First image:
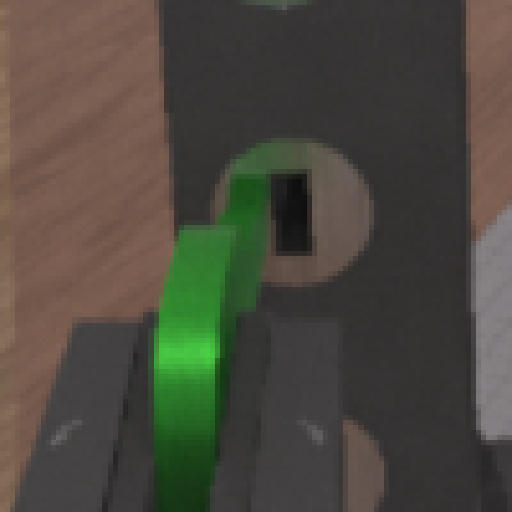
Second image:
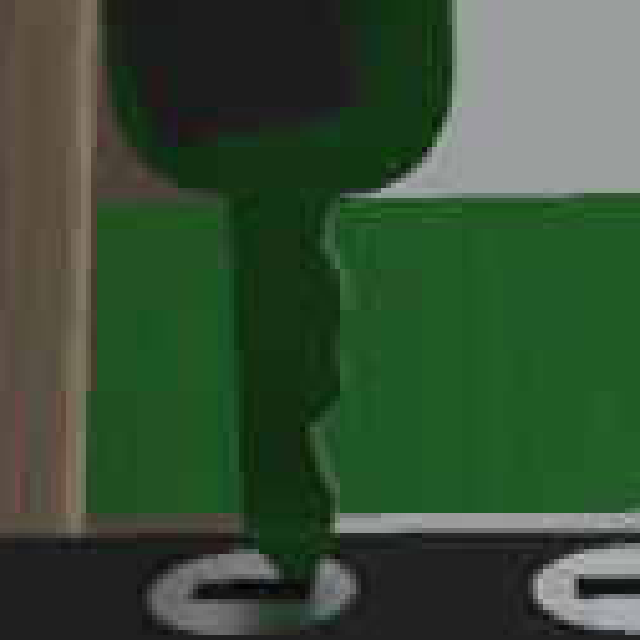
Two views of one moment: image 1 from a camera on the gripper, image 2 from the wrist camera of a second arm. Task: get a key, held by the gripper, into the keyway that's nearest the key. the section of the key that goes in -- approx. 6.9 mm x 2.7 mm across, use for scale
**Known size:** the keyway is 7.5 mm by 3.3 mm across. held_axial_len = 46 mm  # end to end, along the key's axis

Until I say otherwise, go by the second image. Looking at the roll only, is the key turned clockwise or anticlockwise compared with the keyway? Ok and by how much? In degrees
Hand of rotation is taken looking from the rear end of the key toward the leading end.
clockwise, 2°

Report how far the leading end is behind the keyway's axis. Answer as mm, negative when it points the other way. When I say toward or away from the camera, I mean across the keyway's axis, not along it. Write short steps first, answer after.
The second image: leading end at [301, 569], keyway at [252, 591]
The first image: leading end at [253, 183], keyway at [292, 213]
Let g be the gap along the axis, d the offset away from the second image's camera, and s the offset to the right in the second image
s ≈ 3.2 mm
In the second image it looks 1.2 mm out along the axis: 0.91 g + 0.41 d - 0.01 s = 1.2
In the first image it looks -3.5 mm across the axis (right is positive): -0.94 d - 0.33 s = -3.5
Solving: g = 0.2 mm, d = 2.6 mm
Answer: 2.6

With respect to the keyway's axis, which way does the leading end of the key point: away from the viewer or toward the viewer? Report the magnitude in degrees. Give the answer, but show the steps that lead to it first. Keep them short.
If it were straight, the key would be seen about 66° from end-on
It's seen about 66° from end-on
Its rear end leans 66 - 66 = 0°
Answer: 0°
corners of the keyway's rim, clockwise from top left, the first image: [269, 171], [309, 169], [314, 254], [274, 256]
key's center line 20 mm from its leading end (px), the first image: [229, 296]
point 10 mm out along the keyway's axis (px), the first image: [283, 267]
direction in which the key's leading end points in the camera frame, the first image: [-0.01, -0.28, 0.96]
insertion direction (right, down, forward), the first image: [-0.01, -0.28, 0.96]
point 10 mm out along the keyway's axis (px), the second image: [246, 443]
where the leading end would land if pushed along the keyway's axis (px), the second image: [301, 571]
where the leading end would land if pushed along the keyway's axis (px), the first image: [253, 182]
